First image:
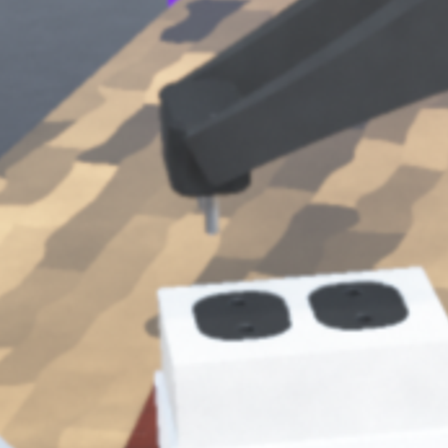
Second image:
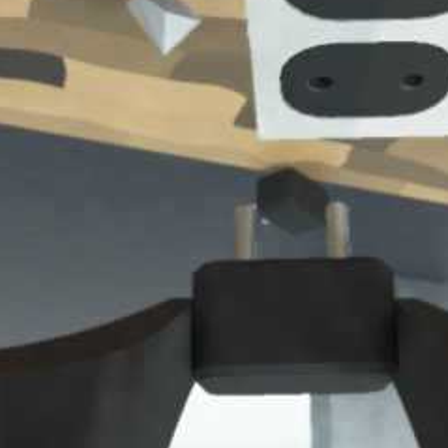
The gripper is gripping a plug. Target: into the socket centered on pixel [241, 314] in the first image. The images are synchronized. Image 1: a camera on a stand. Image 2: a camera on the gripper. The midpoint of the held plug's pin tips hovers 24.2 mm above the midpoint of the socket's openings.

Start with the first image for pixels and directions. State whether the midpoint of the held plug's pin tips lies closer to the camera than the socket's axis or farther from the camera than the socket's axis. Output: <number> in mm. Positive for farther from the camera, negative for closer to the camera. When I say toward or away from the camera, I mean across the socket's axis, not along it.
15
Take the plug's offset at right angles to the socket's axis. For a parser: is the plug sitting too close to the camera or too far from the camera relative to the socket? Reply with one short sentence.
It is too far from the camera.
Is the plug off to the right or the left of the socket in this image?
The left
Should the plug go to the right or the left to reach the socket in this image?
The right
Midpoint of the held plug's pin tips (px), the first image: x=208, y=220
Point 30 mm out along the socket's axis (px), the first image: x=237, y=221
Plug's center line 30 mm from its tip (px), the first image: x=203, y=125
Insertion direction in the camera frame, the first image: [0.02, 0.88, 0.48]
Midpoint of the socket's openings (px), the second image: x=366, y=83
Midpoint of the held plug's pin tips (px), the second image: x=291, y=207
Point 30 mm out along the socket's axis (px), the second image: x=373, y=217
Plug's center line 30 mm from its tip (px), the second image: x=294, y=347
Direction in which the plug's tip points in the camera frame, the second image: [-0.02, -0.97, 0.26]
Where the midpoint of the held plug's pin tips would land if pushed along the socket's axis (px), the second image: x=288, y=102
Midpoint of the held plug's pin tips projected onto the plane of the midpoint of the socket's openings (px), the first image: x=212, y=294
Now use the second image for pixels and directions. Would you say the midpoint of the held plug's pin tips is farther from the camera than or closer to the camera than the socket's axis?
Farther
